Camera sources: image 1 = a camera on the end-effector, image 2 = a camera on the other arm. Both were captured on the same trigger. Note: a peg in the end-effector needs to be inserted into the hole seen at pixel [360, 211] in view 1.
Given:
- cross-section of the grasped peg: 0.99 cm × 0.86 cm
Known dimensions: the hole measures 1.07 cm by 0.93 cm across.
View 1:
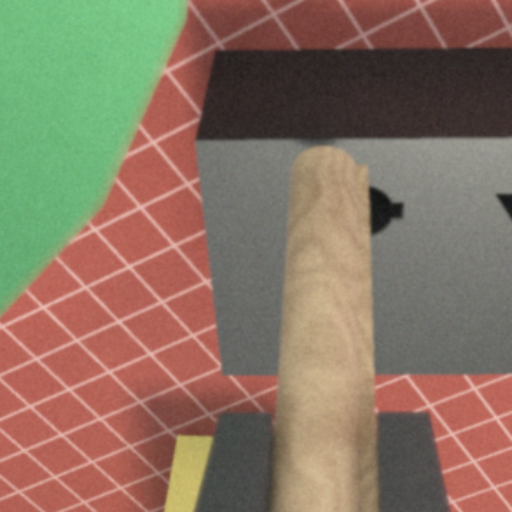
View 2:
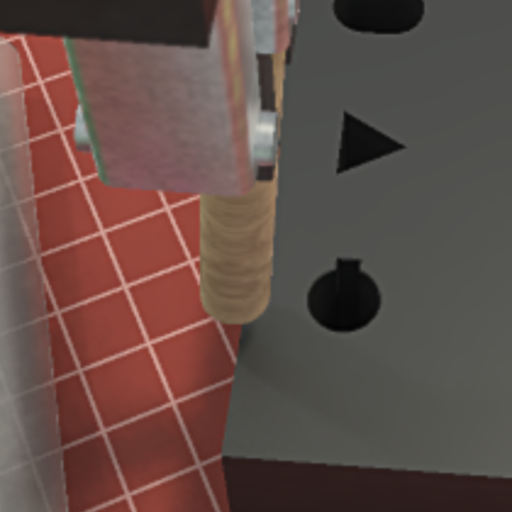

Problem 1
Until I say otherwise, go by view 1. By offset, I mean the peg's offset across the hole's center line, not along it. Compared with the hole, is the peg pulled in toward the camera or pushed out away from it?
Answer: Pulled in
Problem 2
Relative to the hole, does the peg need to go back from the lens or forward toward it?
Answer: Back from the lens, 13 mm.
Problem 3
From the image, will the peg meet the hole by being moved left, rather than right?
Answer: No
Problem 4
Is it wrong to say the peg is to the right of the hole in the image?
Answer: Yes
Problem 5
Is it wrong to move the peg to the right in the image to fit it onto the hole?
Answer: No
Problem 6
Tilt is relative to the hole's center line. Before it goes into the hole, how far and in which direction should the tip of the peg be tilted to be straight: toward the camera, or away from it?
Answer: 4° away from the camera
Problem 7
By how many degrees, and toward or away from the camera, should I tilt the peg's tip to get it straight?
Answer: 4 degrees, away from the camera.
